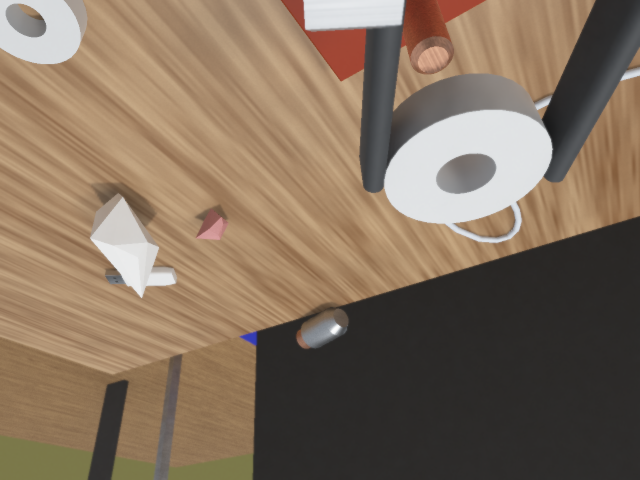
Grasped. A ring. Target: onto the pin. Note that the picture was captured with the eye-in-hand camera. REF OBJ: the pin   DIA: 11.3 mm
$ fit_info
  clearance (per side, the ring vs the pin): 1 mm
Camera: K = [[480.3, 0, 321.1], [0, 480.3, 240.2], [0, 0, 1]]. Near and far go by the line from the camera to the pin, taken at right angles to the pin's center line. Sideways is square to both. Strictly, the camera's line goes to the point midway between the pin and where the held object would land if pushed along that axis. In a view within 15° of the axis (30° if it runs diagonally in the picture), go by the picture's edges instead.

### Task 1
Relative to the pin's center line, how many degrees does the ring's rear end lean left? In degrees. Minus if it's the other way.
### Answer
0
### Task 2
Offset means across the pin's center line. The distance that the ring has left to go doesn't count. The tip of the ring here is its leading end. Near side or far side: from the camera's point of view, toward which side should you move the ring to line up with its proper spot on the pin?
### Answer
Near side
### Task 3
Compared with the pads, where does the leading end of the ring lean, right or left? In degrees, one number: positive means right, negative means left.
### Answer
0
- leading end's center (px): (454, 138)
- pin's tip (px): (433, 60)
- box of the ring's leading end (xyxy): [378, 72, 535, 188]
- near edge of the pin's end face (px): (429, 47)
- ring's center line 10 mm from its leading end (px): (464, 169)
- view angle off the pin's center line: 38 degrees
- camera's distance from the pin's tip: 13.6 cm
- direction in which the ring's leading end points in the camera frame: [-0.05, -0.82, 0.57]
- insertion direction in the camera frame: [-0.05, -0.82, 0.57]
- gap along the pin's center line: 24.7 mm
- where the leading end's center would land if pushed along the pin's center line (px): (435, 73)
